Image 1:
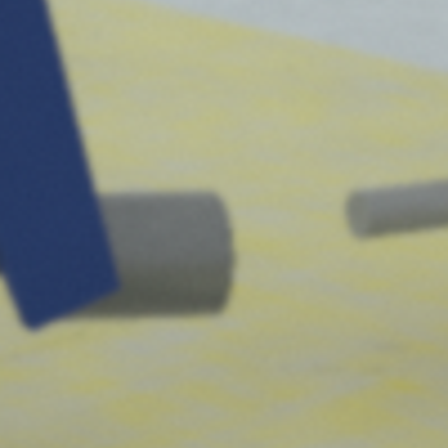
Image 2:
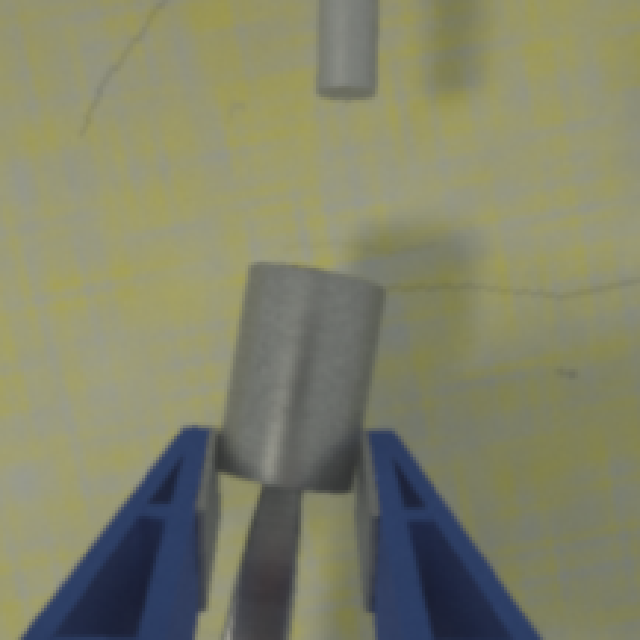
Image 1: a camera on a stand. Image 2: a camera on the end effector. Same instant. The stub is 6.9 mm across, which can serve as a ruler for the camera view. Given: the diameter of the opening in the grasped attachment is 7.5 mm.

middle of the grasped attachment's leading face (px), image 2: (318, 277)
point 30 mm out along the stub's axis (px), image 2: (339, 359)
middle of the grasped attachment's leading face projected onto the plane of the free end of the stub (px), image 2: (322, 100)
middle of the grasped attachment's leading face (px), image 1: (215, 253)
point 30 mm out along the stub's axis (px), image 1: (158, 241)
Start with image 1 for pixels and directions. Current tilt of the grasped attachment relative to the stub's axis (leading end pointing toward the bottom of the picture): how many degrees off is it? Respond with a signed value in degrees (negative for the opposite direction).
6
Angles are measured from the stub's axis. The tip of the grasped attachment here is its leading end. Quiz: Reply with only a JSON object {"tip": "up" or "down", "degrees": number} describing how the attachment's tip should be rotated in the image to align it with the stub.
{"tip": "up", "degrees": 6}
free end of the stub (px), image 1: (357, 214)
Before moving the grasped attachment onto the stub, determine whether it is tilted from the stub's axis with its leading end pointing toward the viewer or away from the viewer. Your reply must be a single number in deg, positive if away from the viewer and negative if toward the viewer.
-7
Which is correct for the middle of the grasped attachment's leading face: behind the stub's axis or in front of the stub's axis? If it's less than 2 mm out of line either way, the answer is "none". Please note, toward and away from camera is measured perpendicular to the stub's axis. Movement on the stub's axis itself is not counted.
behind
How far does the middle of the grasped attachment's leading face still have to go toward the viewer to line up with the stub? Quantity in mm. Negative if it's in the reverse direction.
3.5
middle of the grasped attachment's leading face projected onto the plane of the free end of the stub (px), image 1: (348, 234)
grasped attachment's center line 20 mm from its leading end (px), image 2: (290, 440)
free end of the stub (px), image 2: (346, 93)
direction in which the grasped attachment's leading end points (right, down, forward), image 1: [0.91, -0.05, 0.41]
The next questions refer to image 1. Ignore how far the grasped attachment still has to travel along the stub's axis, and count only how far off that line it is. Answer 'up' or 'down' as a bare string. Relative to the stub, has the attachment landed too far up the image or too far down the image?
down
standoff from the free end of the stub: 20.5 mm
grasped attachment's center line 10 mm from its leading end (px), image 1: (143, 255)
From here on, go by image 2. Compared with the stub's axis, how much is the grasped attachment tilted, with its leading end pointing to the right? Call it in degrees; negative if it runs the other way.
9
